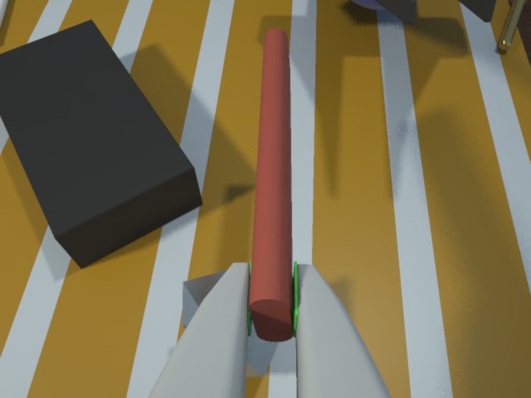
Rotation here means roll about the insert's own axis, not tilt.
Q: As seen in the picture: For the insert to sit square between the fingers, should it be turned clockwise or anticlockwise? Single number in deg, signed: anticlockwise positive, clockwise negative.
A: -6
